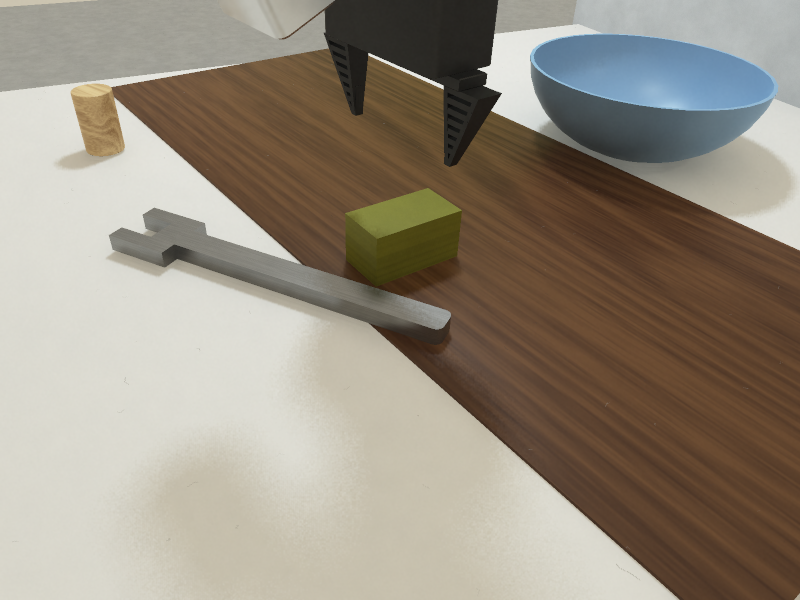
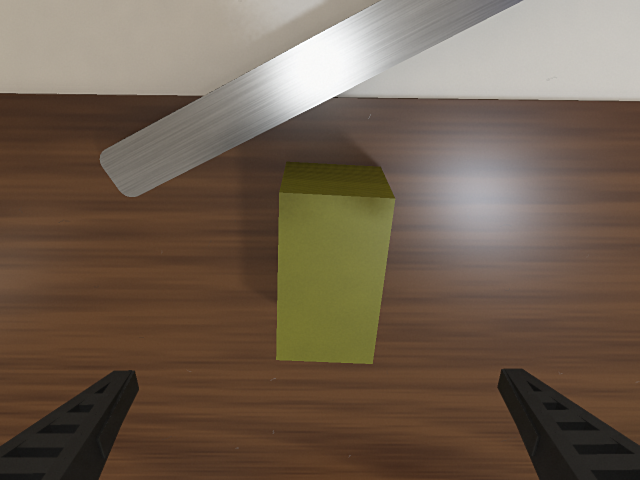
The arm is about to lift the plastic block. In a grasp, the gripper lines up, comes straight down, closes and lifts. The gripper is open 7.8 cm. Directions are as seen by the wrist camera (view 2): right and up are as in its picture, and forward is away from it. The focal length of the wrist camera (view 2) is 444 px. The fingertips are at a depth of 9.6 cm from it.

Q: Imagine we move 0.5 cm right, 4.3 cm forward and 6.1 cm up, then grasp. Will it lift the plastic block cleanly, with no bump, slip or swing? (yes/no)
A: no

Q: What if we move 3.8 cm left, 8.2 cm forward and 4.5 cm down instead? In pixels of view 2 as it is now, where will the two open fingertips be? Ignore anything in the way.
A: (127, 427) and (322, 426)

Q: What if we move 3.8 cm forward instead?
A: (189, 340) and (448, 338)

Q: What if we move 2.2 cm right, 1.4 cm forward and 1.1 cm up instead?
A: (249, 317) and (565, 316)

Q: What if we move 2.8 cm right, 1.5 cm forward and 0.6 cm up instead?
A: (276, 335) and (588, 334)

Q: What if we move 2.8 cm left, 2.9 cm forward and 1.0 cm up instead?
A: (81, 311) and (359, 310)
